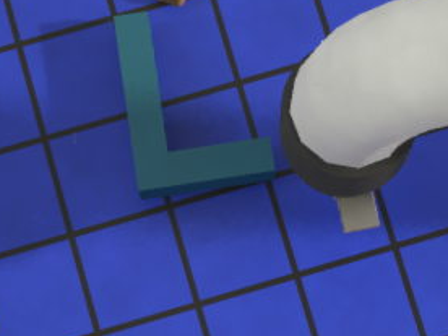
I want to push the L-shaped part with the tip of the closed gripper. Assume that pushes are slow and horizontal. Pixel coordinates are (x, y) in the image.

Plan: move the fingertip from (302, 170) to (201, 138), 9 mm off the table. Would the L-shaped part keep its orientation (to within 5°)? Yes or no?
Yes
